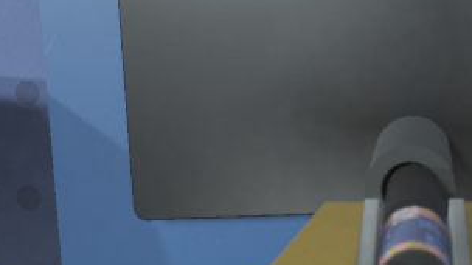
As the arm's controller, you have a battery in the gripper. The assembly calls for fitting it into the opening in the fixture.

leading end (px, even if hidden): (414,190)
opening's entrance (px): (410,190)
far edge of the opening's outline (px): (408,218)
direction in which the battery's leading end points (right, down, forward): [0.00, -0.10, 1.00]
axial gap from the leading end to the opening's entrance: 0.2 mm
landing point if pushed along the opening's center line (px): (414,190)
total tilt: 1 deg
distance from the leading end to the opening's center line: 0.9 mm
